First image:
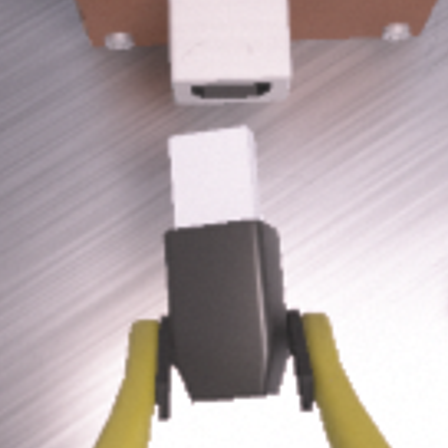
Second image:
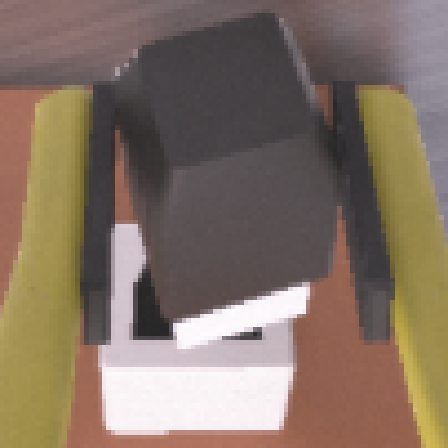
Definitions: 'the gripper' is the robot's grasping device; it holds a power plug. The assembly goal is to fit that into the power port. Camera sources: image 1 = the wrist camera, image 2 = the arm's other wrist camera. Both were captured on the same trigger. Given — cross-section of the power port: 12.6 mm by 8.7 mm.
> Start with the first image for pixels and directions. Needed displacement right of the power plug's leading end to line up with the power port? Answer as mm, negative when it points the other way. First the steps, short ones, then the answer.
Leading end at x=214, y=136, power port at x=231, y=91
Gap along the axis ≈ 7.8 mm
Pushed straight in, it lands at x=212, y=88
Its miss has a component of 18.4 px left
Scale that way ≈ 6.32 px/mm
Offset = 18.4 / 6.32 = 2.9 mm
=> 2.9
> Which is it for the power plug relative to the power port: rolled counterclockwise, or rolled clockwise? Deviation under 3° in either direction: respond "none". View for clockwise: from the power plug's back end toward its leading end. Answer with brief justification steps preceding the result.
Across its leading end, its midline runs from x=176, y=141 to x=252, y=130
Matched to the power port, that would run from x=175, y=139 to x=253, y=133
So it's rolled about 15° counterclockwise
=> counterclockwise
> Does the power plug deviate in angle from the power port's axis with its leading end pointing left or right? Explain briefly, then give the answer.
Leading end at x=214, y=136
30 mm back along its center line: x=230, y=331
If it were straight, that would be at x=221, y=332
The difference has a component of 9.1 px right
At about 6.73 px/mm, that's 9.1 / 6.73 = 1.4 mm
Its back end leans asin(1.4 / 30) = 3° that way, so its leading end points left
=> left
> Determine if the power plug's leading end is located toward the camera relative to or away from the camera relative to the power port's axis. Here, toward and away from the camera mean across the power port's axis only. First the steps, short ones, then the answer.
The first image: leading end at x=214, y=136, power port at x=231, y=91
The second image: leading end at x=229, y=288, power port at x=196, y=295
Let g be the gap along the axis, d the offset away from the first image's camera, and s the offset to the right in the first image
s ≈ -2.9 mm
In the first image it looks 6.9 mm out along the axis: 0.96 g + 0.27 d = 6.9
In the second image it looks 0.8 mm out along the axis: 0.34 g + 0.94 d - 0.08 s = 0.8
Solving: g = 7.8 mm, d = -2.2 mm
=> toward
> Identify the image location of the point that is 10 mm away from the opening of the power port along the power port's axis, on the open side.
x=233, y=152
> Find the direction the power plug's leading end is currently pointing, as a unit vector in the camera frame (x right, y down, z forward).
[-0.09, -0.96, 0.27]
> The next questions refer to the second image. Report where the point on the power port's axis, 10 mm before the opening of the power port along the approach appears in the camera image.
x=198, y=255
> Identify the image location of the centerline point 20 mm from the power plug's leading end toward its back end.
x=227, y=199
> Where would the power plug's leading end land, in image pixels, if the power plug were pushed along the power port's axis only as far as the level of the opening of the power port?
x=227, y=318
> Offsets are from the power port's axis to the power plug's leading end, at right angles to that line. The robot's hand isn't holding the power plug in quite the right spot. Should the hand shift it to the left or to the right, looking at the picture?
It should shift it to the left.
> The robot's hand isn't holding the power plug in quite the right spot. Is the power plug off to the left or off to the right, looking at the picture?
It's off to the right.
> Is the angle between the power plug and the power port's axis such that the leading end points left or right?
right
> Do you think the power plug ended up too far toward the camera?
Yes
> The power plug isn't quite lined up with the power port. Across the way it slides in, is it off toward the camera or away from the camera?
toward
